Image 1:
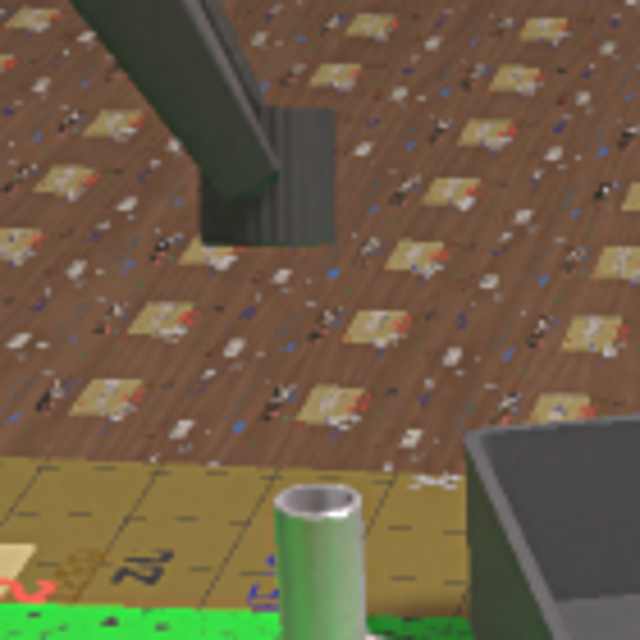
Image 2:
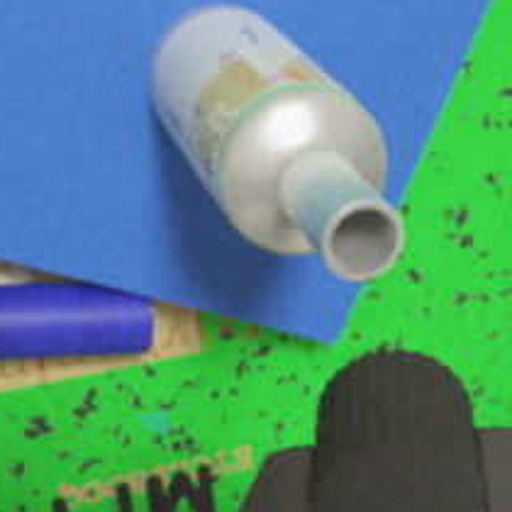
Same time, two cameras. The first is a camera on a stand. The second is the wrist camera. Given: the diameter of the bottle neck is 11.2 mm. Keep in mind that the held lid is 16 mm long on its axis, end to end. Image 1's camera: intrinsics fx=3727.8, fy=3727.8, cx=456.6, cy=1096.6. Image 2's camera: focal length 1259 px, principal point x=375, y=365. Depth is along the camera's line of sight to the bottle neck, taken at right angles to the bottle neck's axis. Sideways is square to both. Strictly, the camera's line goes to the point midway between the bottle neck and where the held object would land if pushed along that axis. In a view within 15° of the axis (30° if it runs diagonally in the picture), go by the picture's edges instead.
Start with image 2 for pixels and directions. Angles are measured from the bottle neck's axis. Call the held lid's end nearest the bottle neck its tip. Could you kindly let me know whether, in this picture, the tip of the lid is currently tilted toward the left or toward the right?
The tip is tilted toward the right.
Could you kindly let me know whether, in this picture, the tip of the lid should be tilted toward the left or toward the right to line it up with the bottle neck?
The tip should be tilted toward the left.
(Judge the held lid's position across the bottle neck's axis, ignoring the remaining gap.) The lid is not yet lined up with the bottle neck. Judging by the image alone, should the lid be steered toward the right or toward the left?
Toward the right
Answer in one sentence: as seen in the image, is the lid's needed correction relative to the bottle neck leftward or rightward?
Its needed correction is rightward.
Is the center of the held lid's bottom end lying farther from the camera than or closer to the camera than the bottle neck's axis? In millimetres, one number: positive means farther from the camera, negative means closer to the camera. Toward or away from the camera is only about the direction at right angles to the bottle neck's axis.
1.2
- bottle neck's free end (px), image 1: x=317, y=499
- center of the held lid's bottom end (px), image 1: x=268, y=244
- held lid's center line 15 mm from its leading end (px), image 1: x=266, y=120
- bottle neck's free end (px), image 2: x=363, y=242
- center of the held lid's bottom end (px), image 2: x=394, y=414
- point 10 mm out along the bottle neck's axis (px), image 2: x=392, y=274
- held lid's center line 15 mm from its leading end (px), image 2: x=399, y=501
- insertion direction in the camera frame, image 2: [-0.35, -0.47, 0.81]
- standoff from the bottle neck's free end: 30.3 mm
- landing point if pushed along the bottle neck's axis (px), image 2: x=308, y=295
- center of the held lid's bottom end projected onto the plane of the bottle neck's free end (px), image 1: x=280, y=475
